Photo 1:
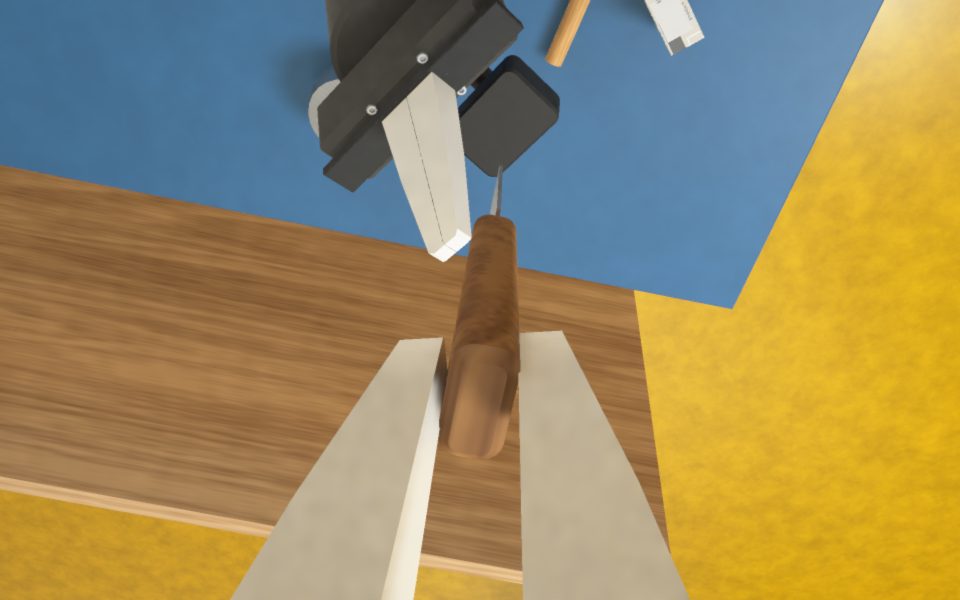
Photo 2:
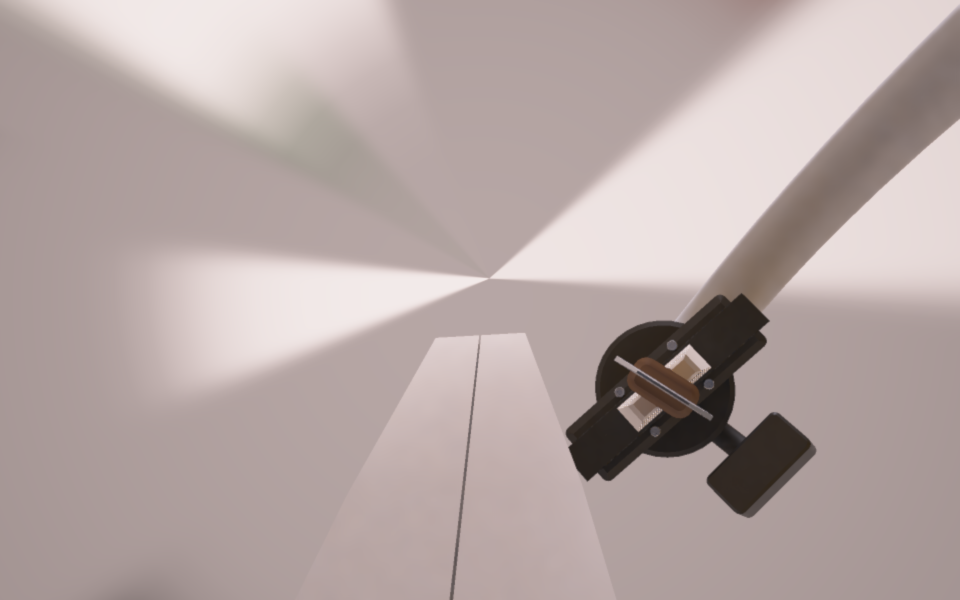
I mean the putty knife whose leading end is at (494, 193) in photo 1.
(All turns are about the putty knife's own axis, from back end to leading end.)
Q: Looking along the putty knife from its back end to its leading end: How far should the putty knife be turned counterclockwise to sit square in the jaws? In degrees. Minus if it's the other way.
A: +15

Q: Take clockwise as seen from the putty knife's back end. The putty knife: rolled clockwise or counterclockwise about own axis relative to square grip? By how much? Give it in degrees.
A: Clockwise, 15°

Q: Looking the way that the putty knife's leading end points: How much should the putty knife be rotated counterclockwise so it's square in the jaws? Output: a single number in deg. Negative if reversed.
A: +15

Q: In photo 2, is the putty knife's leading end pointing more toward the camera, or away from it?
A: Toward
